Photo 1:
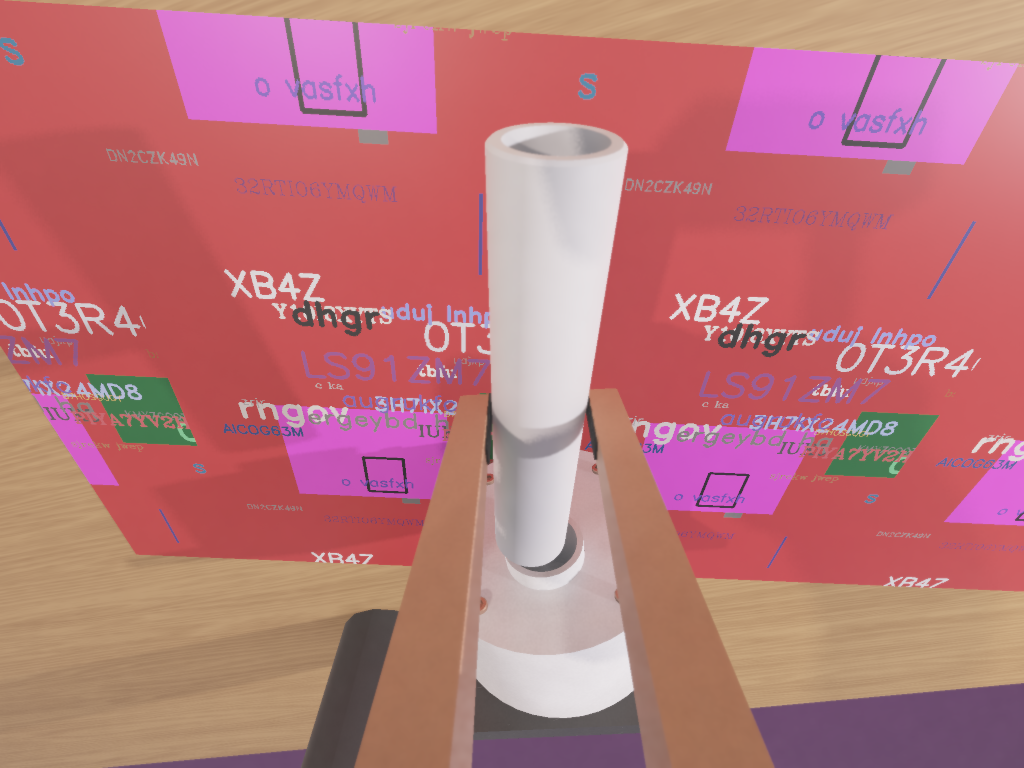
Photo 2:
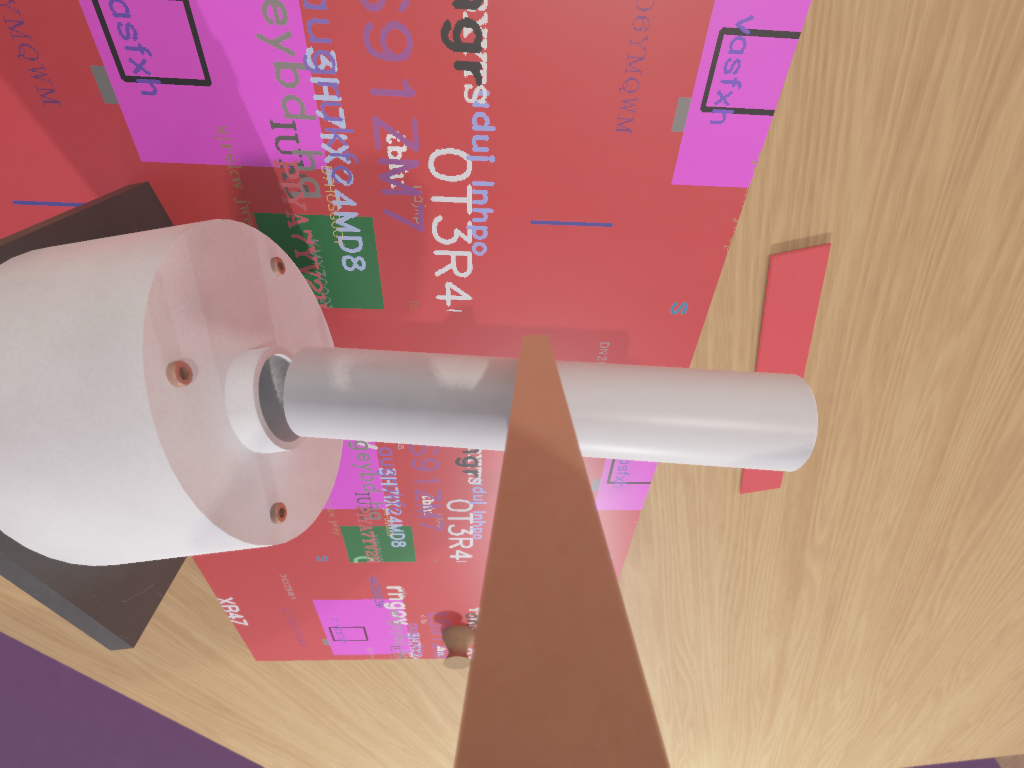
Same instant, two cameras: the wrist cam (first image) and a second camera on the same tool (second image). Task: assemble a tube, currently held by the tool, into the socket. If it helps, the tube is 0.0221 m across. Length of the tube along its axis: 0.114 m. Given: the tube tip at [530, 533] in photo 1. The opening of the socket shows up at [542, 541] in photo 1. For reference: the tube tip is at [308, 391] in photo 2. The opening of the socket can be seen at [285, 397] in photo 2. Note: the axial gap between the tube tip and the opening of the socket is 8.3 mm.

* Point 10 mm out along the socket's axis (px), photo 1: [539, 521]
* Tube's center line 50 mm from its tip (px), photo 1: [537, 424]
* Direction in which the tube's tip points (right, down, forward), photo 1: [-0.01, 0.75, 0.67]
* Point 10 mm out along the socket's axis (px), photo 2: [323, 392]
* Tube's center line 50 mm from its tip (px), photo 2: [512, 404]
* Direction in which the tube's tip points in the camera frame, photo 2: [-1.00, -0.06, 0.07]
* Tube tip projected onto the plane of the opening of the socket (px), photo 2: [275, 395]
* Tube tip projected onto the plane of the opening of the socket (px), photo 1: [533, 549]
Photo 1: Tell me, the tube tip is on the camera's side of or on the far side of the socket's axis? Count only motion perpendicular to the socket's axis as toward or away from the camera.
Camera's side
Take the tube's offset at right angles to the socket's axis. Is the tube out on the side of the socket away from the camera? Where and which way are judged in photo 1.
No
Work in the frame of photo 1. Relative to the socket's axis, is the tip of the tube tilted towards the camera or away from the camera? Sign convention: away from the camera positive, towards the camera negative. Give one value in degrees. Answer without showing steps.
8
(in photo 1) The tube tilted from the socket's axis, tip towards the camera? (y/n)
No
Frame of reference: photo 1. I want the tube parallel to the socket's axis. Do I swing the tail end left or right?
Left
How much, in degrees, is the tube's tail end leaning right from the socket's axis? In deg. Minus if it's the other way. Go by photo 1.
8
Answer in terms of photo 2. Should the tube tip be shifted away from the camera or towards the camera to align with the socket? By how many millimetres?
Away, 4.3 mm
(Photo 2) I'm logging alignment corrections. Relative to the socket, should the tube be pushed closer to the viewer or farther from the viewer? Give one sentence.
It should be pushed farther from the viewer.
